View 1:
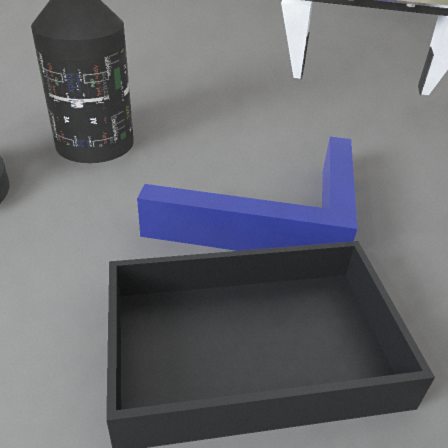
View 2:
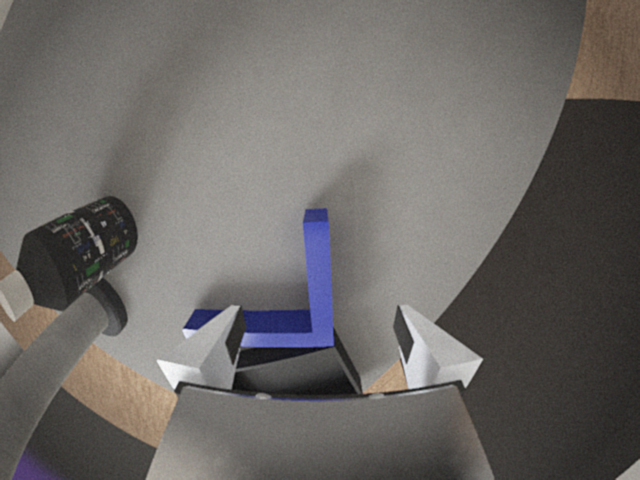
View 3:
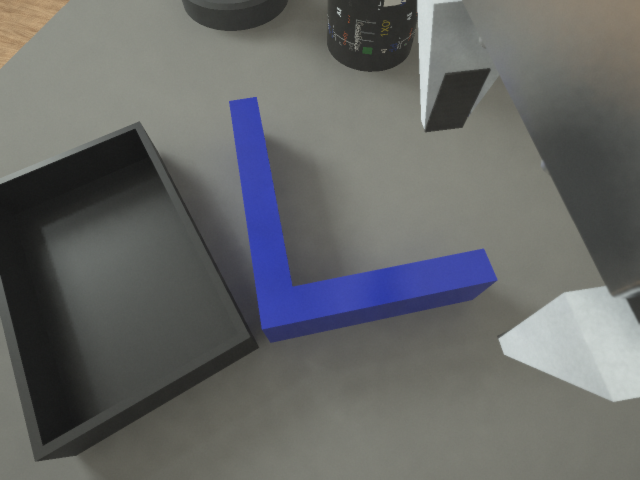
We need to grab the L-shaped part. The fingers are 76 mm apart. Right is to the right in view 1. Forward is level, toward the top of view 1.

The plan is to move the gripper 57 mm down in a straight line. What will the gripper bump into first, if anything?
Nothing
